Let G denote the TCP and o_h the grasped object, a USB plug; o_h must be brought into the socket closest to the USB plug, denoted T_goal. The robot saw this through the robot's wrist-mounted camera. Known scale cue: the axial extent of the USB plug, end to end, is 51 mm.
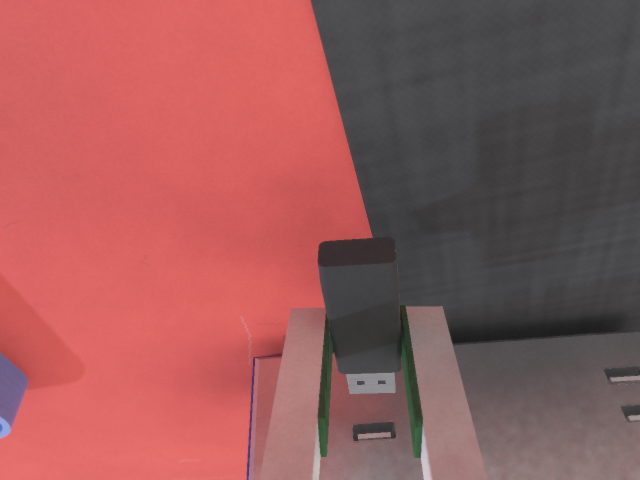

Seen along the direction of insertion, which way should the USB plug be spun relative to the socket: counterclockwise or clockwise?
It should be spun counterclockwise.
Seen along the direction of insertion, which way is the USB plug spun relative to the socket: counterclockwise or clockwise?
It's spun clockwise.
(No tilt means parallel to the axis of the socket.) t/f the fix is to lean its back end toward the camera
true
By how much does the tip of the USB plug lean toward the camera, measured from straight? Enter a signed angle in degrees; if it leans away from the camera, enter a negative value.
3°
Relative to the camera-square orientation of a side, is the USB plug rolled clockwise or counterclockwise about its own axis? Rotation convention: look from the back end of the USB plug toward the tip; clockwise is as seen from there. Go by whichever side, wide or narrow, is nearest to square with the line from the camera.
Clockwise
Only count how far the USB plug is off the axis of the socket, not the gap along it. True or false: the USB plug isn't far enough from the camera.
False
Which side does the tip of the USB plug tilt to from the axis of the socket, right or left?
Right
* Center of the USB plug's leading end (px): (372, 386)
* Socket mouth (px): (373, 431)
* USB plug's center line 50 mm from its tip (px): (356, 255)
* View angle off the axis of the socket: 22°
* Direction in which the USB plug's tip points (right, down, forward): [0.13, 0.71, 0.69]
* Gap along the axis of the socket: 23 mm
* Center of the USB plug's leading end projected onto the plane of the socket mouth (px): (372, 421)
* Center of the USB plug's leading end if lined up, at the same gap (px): (374, 396)
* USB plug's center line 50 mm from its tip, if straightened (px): (372, 264)
